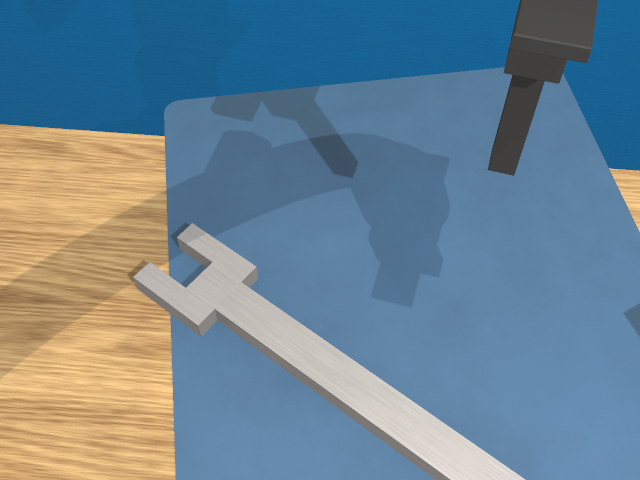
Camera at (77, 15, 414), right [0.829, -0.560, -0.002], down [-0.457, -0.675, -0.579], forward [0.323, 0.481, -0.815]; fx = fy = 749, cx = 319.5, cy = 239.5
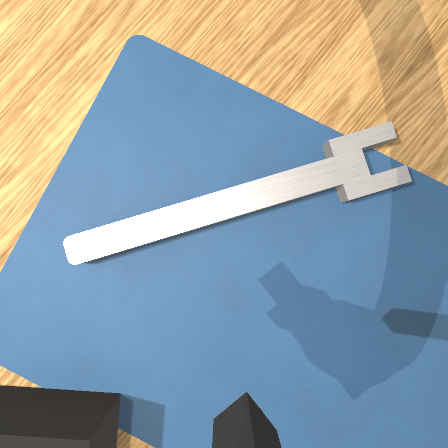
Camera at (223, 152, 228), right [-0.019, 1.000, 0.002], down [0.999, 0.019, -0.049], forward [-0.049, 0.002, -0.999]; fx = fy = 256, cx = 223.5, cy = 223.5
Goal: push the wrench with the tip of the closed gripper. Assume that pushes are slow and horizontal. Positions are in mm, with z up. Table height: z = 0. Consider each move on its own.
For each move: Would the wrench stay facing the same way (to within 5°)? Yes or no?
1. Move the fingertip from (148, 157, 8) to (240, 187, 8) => No
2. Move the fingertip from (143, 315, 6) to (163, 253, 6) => Yes
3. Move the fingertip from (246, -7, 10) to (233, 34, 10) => Yes
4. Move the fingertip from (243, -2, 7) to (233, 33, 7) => Yes
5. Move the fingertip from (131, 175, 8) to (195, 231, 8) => No
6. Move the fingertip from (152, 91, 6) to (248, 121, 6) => No
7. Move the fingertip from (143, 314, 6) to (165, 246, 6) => Yes
